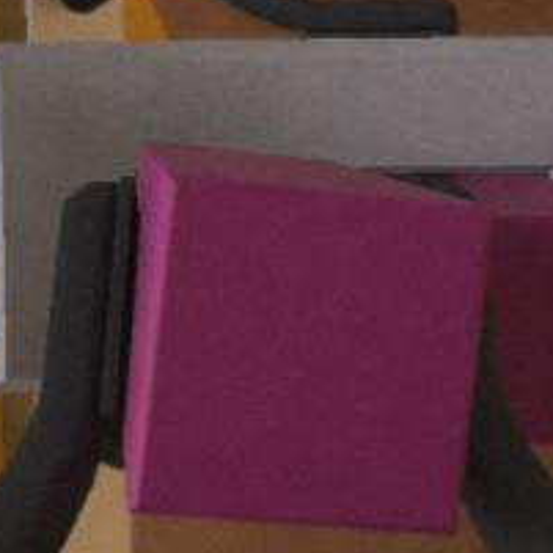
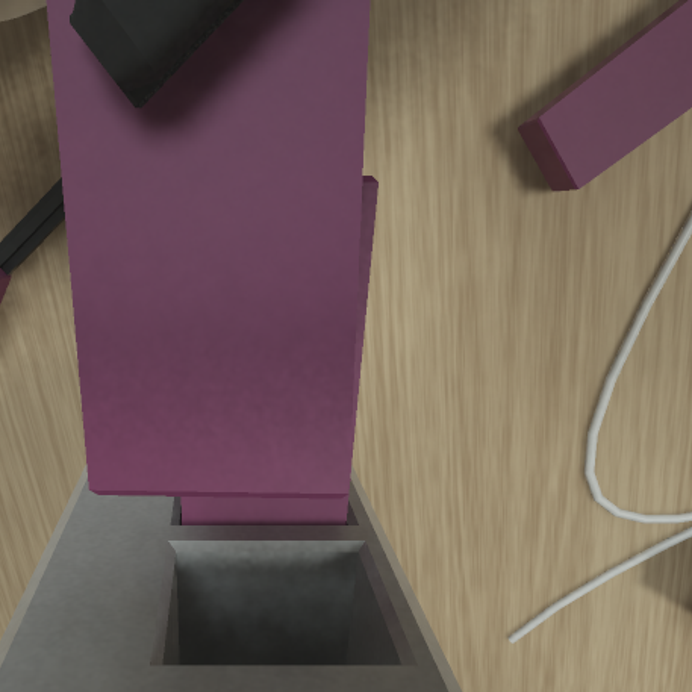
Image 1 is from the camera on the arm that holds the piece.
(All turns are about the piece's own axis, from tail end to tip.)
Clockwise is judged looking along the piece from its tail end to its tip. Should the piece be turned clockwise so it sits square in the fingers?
no
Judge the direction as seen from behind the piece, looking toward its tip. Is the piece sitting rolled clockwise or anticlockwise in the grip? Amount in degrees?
7° clockwise
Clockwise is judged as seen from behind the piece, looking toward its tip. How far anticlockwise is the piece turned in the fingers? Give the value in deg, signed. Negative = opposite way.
-7
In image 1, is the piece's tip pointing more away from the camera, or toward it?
away
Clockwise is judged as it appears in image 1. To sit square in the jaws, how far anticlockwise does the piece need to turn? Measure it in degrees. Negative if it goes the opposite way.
7
